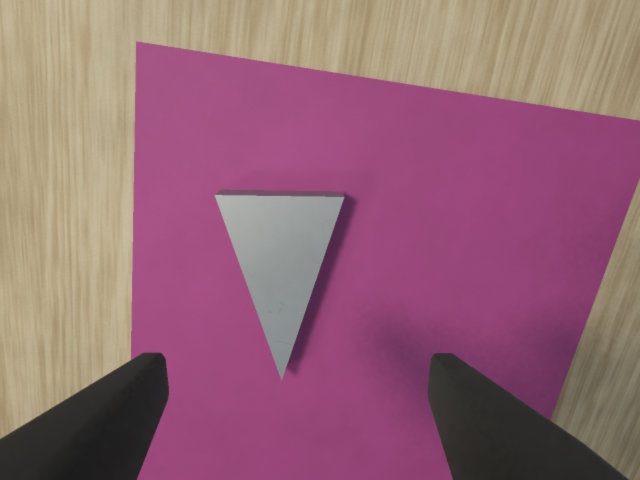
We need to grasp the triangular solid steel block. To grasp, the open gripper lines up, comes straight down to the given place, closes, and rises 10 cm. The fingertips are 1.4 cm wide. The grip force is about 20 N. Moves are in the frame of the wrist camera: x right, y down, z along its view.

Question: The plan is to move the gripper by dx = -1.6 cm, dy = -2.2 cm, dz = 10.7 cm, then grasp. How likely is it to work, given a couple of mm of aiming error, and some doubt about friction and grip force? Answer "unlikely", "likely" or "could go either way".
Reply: could go either way

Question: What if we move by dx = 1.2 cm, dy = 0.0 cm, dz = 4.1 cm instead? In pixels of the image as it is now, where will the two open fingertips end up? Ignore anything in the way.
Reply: (241, 339) and (434, 339)

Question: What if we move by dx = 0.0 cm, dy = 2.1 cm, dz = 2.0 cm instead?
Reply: (189, 422) and (413, 422)

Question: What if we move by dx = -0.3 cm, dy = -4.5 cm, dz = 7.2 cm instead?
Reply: (219, 218) and (380, 219)

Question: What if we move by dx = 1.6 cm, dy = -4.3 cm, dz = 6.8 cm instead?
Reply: (263, 220) and (427, 222)

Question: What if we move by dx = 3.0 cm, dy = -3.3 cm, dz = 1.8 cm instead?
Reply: (287, 248) and (513, 249)

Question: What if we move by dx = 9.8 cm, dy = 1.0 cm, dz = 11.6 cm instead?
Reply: (429, 326) and (558, 326)
